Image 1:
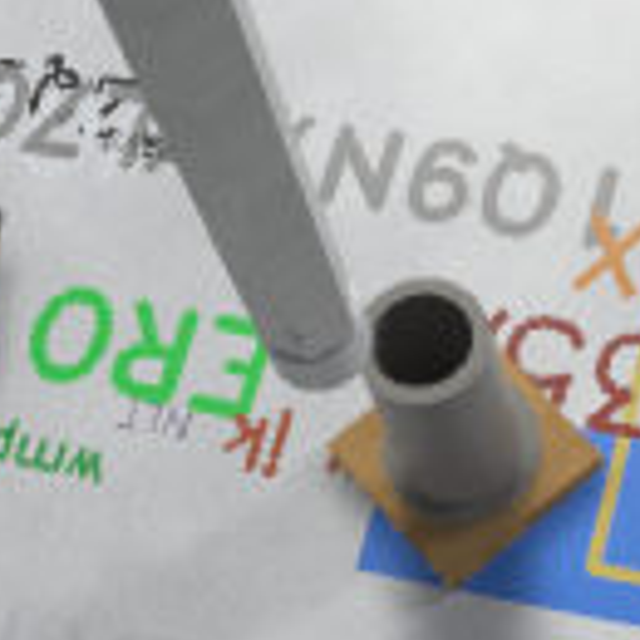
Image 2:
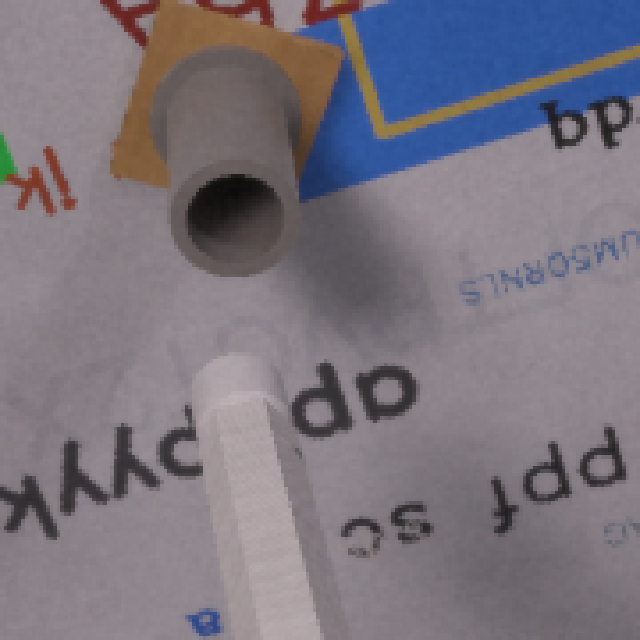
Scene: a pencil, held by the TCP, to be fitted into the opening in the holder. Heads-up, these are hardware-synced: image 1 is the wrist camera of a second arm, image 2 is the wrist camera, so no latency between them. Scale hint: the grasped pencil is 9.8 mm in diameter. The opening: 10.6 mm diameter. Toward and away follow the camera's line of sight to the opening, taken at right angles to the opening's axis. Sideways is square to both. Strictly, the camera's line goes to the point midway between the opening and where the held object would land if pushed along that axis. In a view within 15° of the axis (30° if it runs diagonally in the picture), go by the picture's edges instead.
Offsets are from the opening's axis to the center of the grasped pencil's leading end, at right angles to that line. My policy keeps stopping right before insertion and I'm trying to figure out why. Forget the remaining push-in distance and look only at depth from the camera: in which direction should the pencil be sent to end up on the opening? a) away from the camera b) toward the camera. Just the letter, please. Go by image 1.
a
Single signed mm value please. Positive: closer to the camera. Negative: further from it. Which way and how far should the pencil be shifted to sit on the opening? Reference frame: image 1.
-5.6
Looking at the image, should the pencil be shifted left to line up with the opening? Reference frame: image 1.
No
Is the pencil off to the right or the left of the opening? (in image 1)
It's off to the left.
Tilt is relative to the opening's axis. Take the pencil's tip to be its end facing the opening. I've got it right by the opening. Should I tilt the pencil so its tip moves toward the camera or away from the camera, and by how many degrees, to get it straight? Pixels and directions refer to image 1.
Tip toward the camera, 5°
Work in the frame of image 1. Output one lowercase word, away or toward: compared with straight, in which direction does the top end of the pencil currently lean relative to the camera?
toward
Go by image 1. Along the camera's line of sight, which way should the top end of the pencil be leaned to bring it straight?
Away from the camera
